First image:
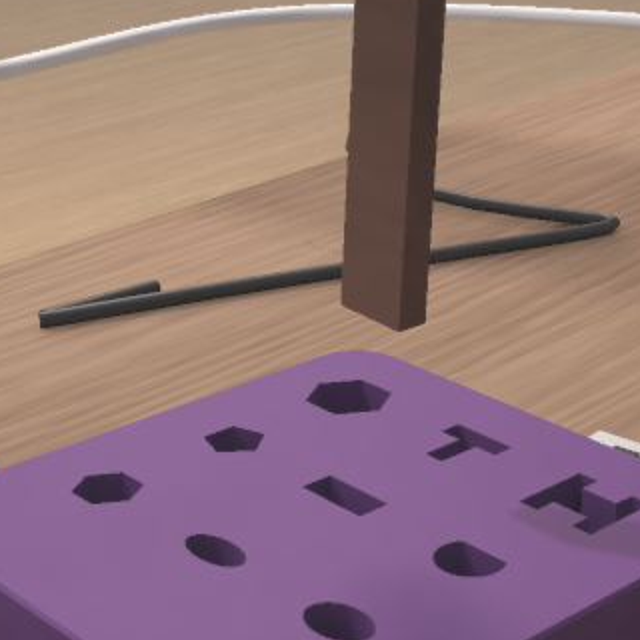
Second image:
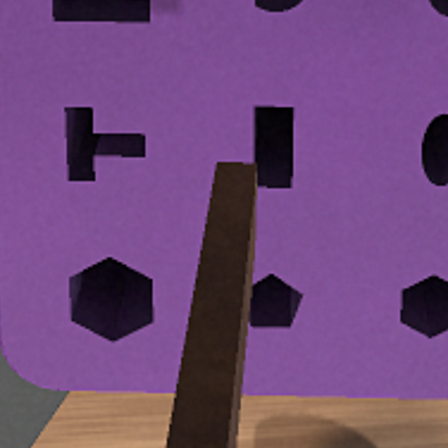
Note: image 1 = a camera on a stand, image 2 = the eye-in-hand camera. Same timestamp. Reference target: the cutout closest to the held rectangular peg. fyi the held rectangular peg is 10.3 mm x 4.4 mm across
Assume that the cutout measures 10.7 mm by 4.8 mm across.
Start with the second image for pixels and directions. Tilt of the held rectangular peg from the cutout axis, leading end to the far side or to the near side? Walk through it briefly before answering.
If it were straight, the held rectangular peg would be seen about 24° from end-on
It's seen about 21° from end-on
Its rear end leans 24 - 21 = 3° to the near side, so its leading end points to the far side
Final answer: far side

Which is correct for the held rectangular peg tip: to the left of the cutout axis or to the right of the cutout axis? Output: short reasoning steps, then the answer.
Leading end at (236, 207), cutout at (273, 147)
Gap along the axis ≈ 24.2 mm
Pushed straight in, it lands at (243, 127)
Its miss has a component of 31.3 px left
Scale that way ≈ 8.13 px/mm
Offset = 31.3 / 8.13 = 3.8 mm
Final answer: left

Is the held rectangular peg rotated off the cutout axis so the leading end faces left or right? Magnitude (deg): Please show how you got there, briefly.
Leading end at (236, 207)
30 mm back along its center line: (220, 326)
If it were straight, that would be at (224, 340)
The difference has a component of 4.7 px left
At about 10.97 px/mm, that's 4.7 / 10.97 = 0.4 mm
Its rear end leans asin(0.4 / 30) = 1° that way, so its leading end points right
Final answer: 1 degree right

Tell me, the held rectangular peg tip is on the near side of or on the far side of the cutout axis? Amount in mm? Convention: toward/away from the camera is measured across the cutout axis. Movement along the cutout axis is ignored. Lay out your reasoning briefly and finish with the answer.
The second image: leading end at (236, 207), cutout at (273, 147)
The first image: leading end at (382, 314), cutout at (344, 495)
Let g be the gap along the axis, d the offset away from the second image's camera, and s the offset to the right in the second image
s ≈ -3.8 mm
In the second image it looks 6.6 mm out along the axis: 0.37 g + 0.93 d + 0.03 s = 6.6
In the first image it looks 21.8 mm out along the axis: 0.89 g + 0.35 d - 0.29 s = 21.8
Solving: g = 24.2 mm, d = -2.4 mm
Final answer: 2.4 mm to the near side
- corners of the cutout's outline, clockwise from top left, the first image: (301, 486), (330, 475), (388, 504), (359, 516)
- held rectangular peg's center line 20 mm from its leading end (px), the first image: (391, 157)
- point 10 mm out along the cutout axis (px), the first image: (344, 422)
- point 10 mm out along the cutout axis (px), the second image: (272, 179)
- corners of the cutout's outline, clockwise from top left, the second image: (254, 106), (293, 106), (292, 188), (253, 187)
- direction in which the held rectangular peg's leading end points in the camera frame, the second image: [0.06, -0.39, 0.92]
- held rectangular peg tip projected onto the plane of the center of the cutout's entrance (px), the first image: (380, 493)

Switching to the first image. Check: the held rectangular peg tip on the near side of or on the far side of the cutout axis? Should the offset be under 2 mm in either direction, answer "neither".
neither

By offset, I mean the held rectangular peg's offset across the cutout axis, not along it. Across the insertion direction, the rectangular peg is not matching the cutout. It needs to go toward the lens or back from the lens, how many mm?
Toward the lens, 0.7 mm.
